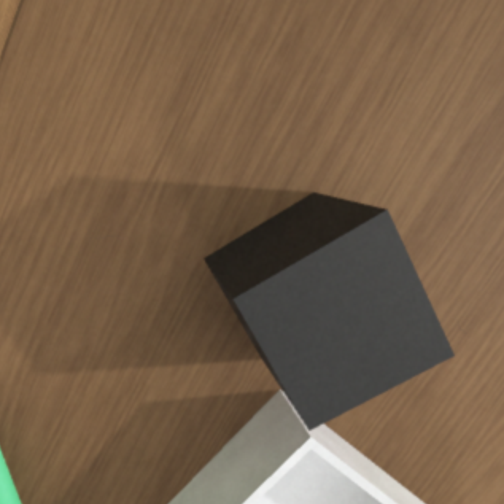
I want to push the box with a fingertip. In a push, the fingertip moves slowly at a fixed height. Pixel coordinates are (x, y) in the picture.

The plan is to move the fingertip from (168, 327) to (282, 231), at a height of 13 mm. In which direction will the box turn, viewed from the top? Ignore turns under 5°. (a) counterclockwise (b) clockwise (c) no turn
b
